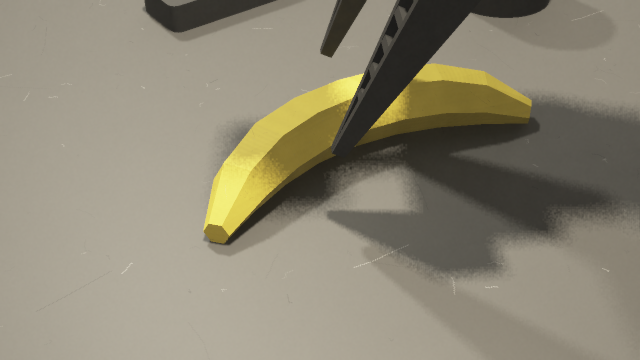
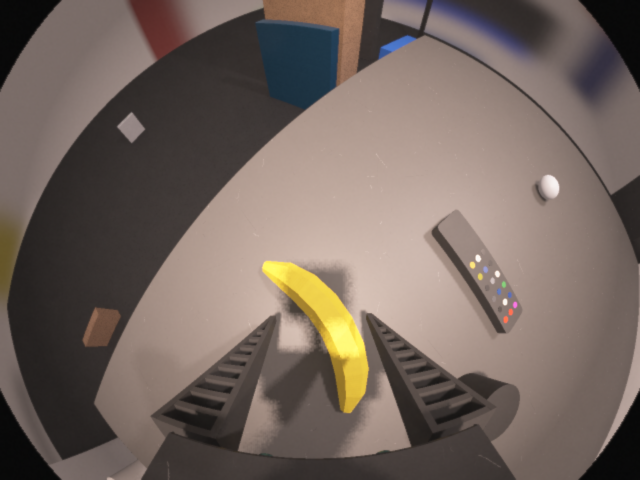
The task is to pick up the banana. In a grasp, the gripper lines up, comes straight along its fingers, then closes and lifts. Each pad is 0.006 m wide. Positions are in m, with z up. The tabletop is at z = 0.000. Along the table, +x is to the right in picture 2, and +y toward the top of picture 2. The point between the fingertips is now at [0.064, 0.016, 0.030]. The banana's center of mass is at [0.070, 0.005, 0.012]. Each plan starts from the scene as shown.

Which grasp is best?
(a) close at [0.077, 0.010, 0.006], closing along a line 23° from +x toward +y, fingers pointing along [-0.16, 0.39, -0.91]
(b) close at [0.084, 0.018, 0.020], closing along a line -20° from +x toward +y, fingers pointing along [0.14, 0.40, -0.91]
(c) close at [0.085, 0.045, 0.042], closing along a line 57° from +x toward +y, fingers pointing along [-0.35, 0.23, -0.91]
(a)

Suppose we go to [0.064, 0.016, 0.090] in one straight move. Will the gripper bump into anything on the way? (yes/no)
no

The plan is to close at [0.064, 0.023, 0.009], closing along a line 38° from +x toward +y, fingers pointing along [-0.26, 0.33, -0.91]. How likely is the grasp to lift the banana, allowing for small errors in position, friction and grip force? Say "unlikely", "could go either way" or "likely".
likely
